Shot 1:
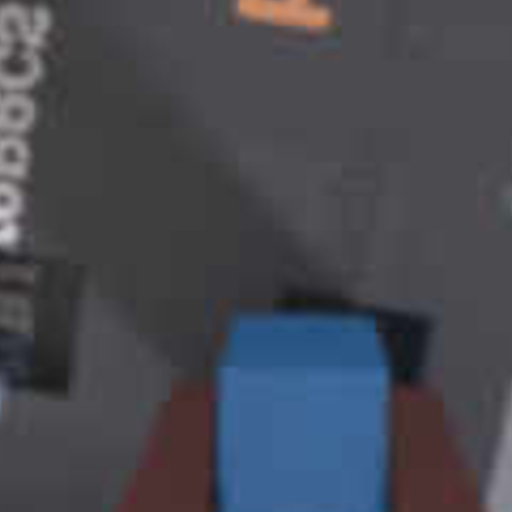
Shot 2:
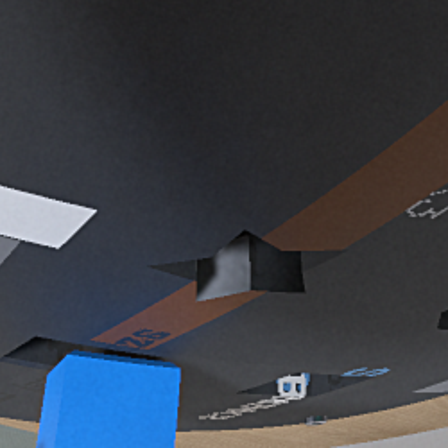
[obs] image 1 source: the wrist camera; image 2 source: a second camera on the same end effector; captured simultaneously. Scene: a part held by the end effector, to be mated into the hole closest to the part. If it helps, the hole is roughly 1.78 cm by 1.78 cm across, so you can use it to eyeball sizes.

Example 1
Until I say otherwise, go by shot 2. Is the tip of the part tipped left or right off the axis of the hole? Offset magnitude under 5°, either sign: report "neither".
neither

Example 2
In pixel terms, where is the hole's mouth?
(78, 361)

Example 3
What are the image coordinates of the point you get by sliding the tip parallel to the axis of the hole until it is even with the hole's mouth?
(111, 364)

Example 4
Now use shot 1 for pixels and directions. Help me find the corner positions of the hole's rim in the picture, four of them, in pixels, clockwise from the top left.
(282, 291), (430, 317), (401, 459), (257, 434)

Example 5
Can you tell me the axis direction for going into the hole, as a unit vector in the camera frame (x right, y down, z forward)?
[0.00, -0.27, 0.96]

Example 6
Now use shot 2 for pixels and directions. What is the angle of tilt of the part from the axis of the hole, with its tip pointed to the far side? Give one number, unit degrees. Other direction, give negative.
0

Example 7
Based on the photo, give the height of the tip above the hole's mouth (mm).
0 mm

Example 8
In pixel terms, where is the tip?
(110, 366)

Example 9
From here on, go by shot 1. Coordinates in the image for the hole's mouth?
(343, 376)

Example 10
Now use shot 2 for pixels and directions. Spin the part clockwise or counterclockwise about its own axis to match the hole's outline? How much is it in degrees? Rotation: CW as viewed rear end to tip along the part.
Clockwise, 9°

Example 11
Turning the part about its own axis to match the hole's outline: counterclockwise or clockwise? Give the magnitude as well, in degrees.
Clockwise, 9°

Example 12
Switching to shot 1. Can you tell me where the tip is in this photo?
(303, 379)

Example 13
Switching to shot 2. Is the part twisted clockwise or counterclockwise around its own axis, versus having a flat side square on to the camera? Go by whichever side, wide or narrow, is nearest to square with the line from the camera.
Clockwise

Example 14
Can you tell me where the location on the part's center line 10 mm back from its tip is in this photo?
(103, 433)

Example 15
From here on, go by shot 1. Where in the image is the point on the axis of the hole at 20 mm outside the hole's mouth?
(345, 416)

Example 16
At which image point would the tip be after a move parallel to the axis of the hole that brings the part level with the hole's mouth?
(303, 378)

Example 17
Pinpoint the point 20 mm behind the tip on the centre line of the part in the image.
(303, 420)
